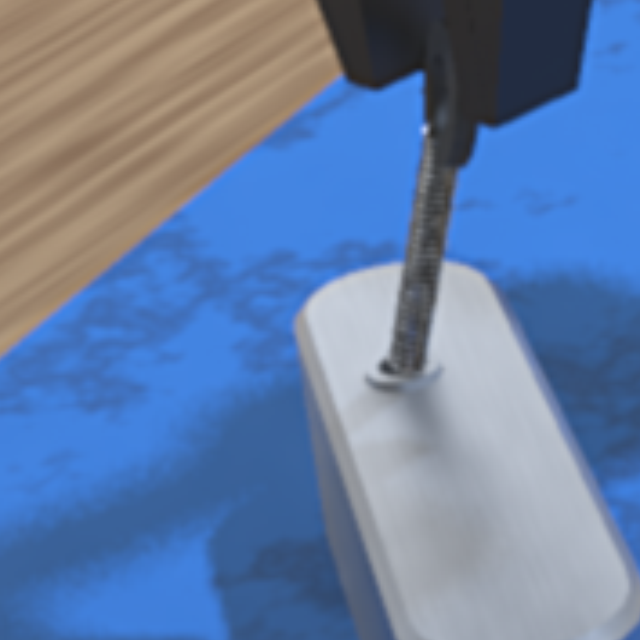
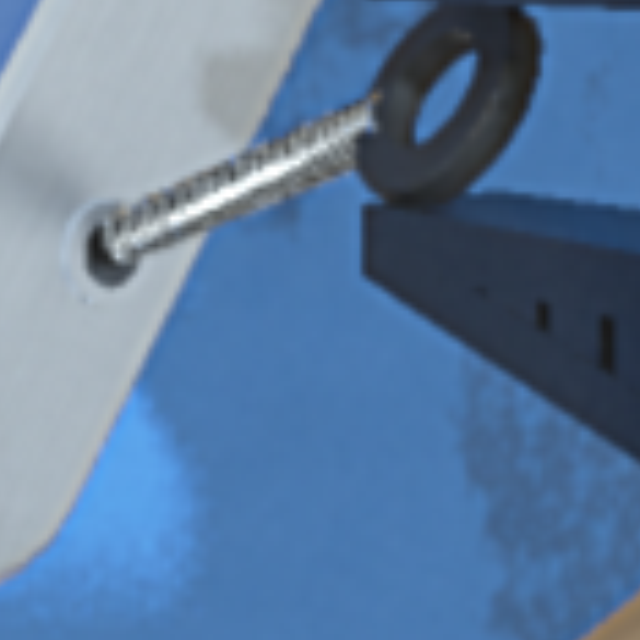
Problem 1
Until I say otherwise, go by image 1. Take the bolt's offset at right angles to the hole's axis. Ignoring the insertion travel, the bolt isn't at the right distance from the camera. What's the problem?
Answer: It's too close to the camera.

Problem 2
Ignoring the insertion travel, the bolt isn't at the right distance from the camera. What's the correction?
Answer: Move it farther from the camera.

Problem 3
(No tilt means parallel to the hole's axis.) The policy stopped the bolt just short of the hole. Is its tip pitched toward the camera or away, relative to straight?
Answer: Its tip is pitched away from the camera.

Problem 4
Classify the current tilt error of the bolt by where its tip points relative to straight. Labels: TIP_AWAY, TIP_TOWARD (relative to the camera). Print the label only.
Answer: TIP_AWAY

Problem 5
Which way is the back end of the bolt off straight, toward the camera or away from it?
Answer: Toward the camera, by 16°.

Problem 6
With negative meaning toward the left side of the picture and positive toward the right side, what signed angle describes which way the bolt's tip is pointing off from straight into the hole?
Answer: -12°
